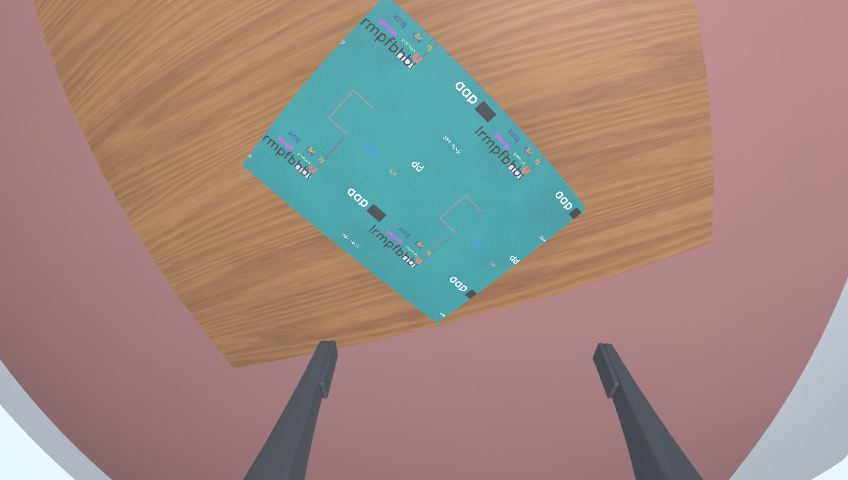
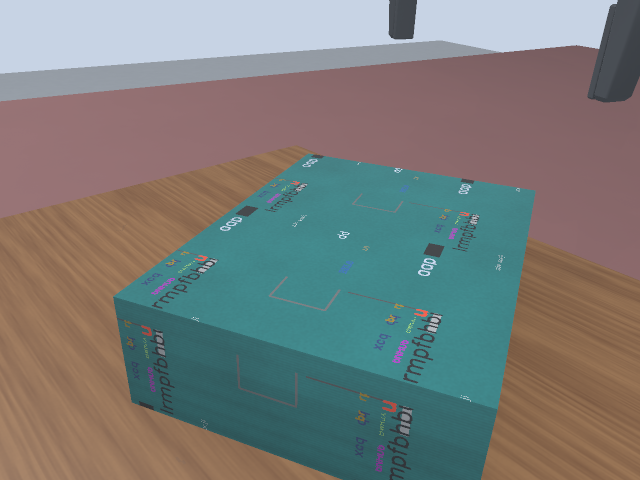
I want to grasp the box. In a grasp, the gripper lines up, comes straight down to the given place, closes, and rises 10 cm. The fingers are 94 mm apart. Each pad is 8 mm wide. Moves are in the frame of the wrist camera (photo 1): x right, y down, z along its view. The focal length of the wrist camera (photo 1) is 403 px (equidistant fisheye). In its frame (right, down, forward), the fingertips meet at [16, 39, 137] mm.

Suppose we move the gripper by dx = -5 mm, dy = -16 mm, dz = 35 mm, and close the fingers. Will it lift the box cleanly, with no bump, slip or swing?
No.
